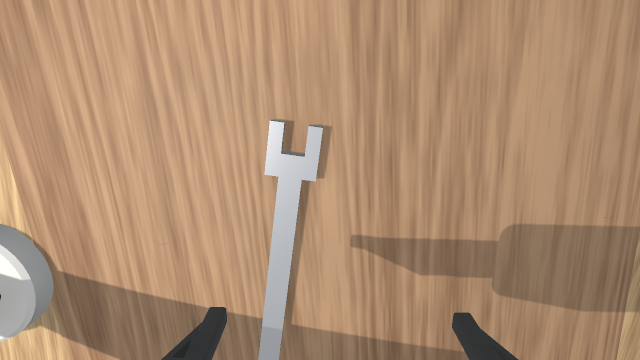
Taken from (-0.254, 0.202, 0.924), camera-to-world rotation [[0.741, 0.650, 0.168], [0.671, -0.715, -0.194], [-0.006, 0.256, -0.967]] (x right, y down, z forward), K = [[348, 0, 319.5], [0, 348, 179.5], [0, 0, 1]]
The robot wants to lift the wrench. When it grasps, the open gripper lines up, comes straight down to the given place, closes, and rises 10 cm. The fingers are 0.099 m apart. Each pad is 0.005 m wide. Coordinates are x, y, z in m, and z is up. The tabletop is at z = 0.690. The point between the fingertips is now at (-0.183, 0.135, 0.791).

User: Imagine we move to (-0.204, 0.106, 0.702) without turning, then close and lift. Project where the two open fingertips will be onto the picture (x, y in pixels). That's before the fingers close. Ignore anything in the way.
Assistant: (211, 241) and (353, 245)

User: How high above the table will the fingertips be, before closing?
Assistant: 0.012 m

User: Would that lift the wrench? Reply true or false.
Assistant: false
